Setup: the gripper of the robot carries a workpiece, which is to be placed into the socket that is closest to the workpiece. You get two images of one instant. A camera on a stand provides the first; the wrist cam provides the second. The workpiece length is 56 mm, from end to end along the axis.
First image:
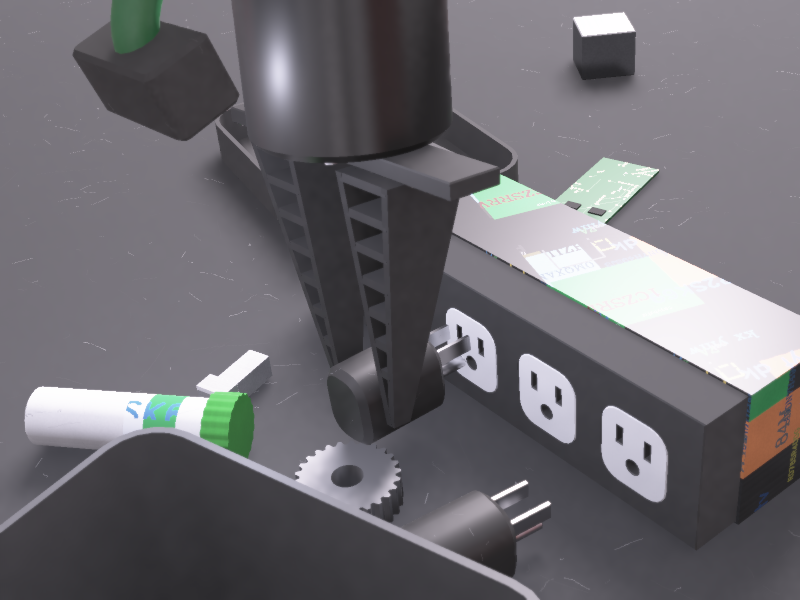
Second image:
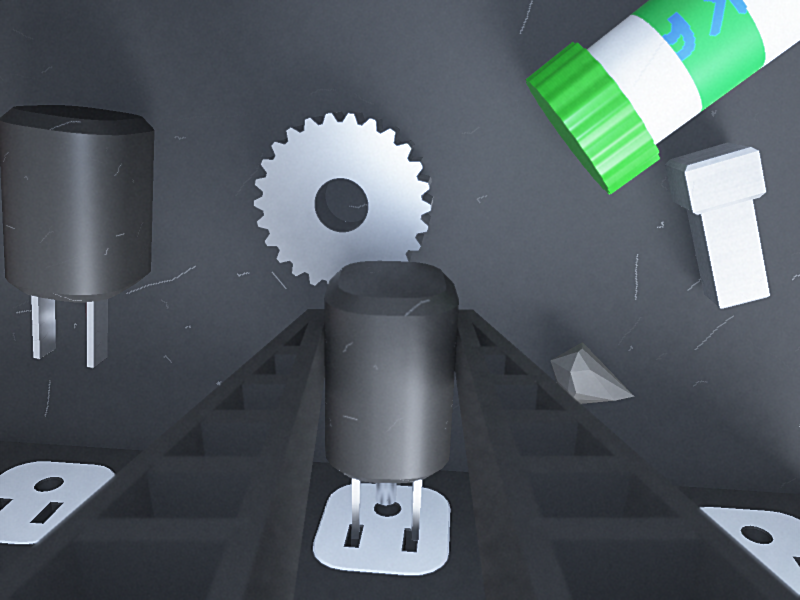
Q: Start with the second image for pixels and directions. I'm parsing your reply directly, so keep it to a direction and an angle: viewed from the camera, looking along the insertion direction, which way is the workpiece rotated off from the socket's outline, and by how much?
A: counterclockwise 6°
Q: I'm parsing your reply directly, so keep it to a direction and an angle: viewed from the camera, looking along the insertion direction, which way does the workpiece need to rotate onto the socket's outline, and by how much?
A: clockwise 6°
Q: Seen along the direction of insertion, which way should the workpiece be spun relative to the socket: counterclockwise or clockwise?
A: It should be spun clockwise.
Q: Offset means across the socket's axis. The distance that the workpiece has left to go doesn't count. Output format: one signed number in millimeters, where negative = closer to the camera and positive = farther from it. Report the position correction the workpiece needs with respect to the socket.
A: 3.7
